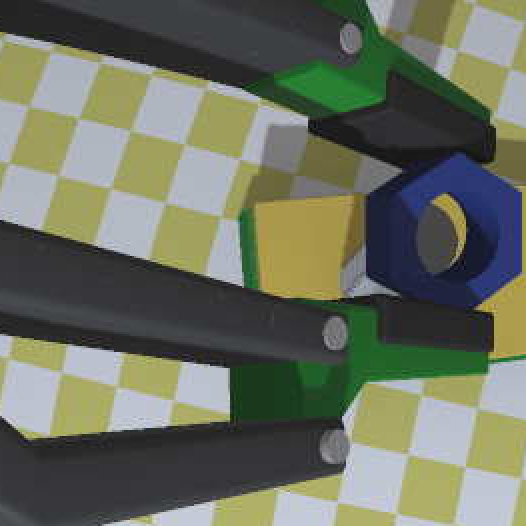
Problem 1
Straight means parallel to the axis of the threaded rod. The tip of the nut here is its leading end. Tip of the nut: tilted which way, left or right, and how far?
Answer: 10° to the left
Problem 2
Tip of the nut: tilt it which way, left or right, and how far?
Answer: 10° to the right
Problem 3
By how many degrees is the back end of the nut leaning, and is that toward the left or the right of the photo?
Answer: 10°, toward the right.
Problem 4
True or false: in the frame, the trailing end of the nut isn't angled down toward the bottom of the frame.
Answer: False
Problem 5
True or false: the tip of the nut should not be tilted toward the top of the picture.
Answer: True
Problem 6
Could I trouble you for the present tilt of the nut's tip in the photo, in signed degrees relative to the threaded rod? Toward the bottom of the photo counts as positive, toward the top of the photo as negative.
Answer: -14°
